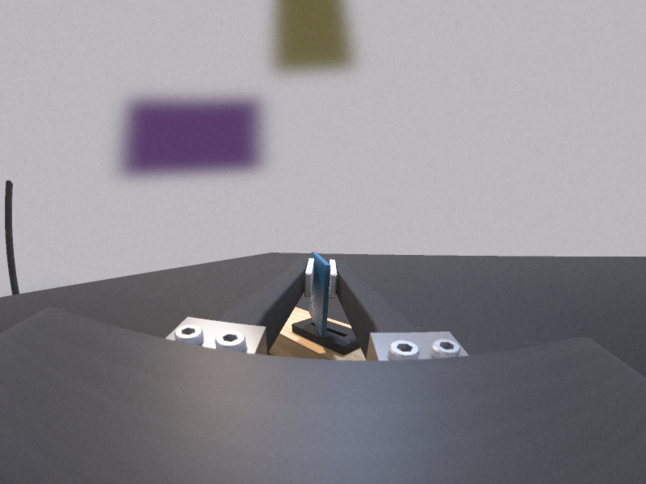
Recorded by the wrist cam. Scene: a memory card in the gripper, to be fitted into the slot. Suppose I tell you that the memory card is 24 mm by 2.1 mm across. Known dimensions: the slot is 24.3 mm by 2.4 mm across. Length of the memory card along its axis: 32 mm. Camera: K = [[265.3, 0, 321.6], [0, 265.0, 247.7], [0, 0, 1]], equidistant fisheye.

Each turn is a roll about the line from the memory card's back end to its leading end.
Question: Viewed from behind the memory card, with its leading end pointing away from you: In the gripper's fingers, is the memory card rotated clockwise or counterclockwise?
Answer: Counterclockwise
